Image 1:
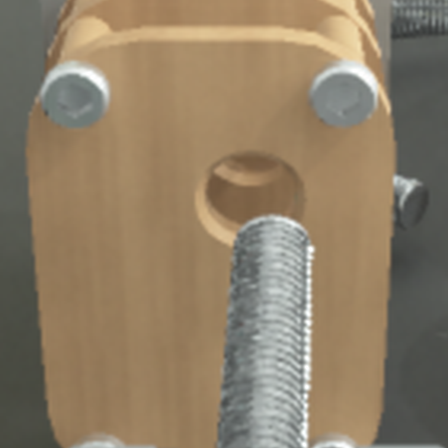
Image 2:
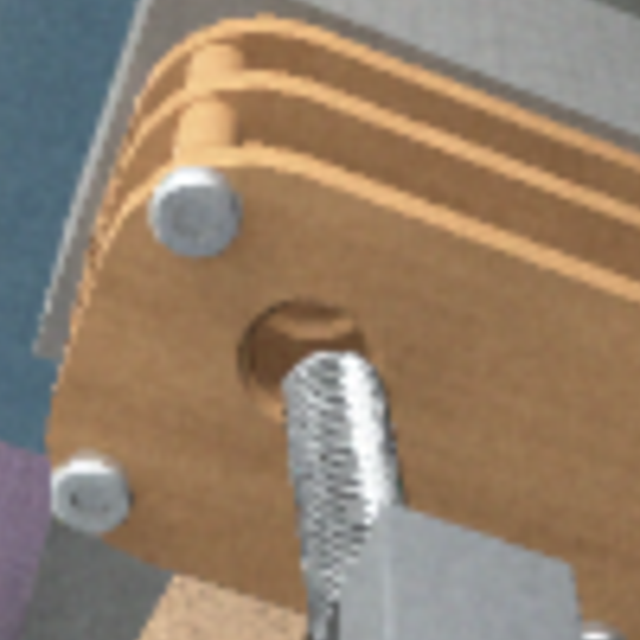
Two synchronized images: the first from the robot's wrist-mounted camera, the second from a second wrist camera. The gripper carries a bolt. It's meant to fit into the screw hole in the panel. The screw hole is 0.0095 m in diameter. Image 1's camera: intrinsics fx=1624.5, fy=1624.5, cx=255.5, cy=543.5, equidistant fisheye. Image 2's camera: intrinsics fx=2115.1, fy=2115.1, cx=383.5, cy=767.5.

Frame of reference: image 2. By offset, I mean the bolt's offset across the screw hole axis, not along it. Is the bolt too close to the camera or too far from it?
Too close
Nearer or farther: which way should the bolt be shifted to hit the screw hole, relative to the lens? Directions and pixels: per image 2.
Farther
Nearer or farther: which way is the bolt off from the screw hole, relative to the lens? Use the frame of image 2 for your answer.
Nearer
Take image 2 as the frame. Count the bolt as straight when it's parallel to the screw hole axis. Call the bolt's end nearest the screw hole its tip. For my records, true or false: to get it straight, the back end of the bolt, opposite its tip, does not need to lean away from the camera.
True
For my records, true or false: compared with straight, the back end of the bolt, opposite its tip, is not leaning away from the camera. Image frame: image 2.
False
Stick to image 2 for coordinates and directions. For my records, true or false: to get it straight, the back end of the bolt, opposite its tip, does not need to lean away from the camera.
True
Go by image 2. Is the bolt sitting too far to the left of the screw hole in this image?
No
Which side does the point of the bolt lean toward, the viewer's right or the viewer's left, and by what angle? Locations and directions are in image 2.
The viewer's left, 6°
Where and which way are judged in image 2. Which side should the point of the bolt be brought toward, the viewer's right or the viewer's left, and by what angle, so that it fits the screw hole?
The viewer's right, 6°
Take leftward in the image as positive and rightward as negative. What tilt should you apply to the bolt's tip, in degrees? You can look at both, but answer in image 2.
-6°
